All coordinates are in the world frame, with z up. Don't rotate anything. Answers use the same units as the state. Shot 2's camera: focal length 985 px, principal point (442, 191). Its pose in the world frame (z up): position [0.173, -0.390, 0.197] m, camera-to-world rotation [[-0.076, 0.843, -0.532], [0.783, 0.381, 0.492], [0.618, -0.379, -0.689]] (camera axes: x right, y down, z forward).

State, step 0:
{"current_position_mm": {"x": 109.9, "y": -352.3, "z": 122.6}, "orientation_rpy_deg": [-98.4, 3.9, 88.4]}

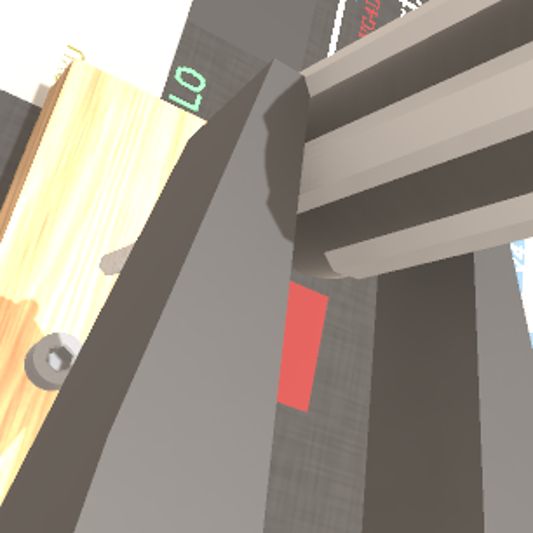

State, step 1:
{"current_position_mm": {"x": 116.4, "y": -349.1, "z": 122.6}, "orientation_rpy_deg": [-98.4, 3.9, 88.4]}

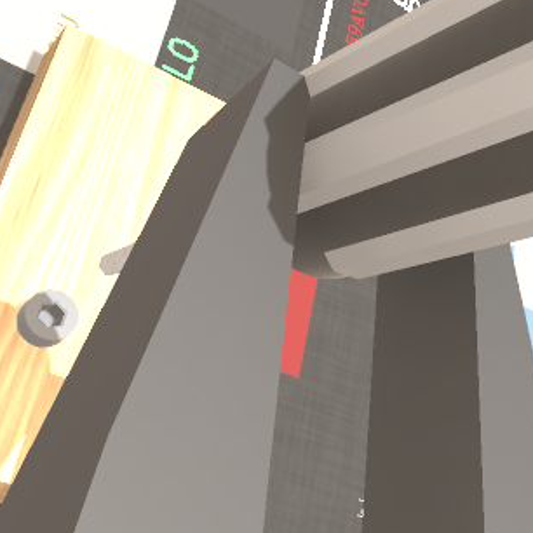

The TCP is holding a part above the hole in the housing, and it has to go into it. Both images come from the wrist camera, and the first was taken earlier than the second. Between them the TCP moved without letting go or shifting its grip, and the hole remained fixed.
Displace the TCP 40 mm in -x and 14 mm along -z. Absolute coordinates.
{"x": 76.4, "y": -349.1, "z": 108.6}
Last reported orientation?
[-98.4, 3.9, 88.4]
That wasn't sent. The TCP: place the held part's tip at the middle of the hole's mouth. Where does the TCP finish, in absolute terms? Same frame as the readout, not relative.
{"x": 118.0, "y": -349.9, "z": 101.7}
